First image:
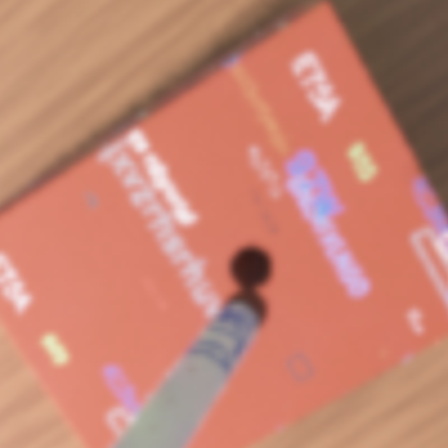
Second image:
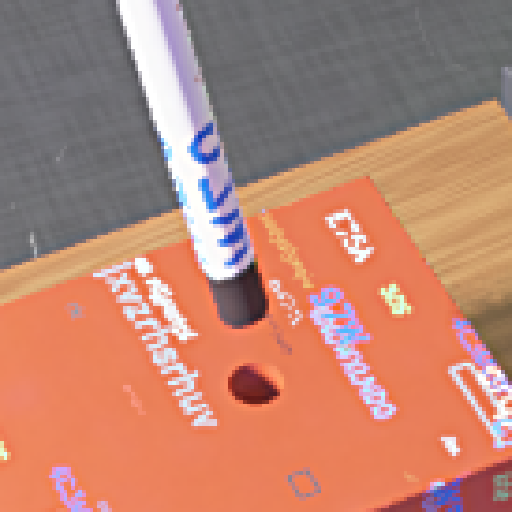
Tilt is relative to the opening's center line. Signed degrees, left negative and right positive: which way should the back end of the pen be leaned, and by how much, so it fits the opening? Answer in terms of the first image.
+10°
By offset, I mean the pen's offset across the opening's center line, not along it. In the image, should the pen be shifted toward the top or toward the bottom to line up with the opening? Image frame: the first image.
Toward the top
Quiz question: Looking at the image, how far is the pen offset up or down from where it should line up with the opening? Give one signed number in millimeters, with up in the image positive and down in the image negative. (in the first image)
-3.2 mm
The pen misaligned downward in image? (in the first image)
Yes
